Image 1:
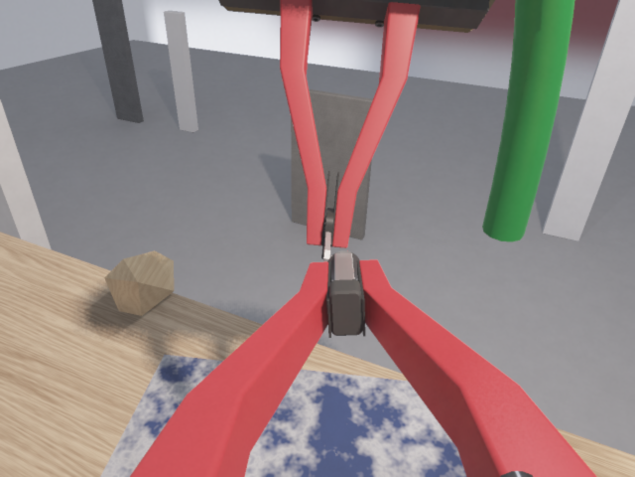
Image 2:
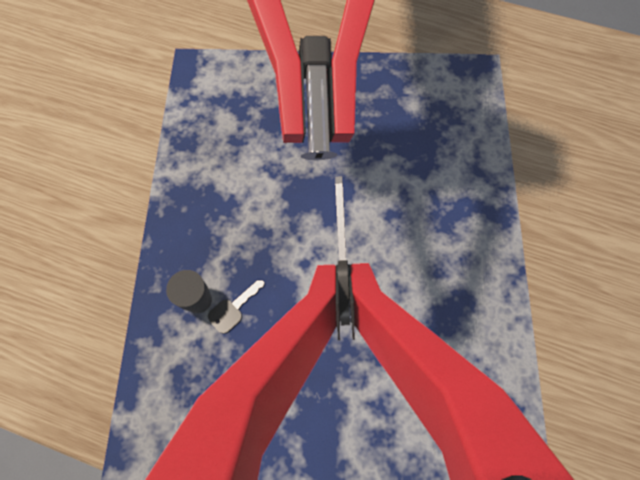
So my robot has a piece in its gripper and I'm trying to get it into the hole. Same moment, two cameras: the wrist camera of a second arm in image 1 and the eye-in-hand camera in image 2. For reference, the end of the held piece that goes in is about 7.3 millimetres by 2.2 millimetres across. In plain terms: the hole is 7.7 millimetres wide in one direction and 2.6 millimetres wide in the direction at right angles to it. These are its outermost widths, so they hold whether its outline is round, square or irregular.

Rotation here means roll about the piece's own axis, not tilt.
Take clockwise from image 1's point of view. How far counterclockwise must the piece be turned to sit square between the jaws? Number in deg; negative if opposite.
2
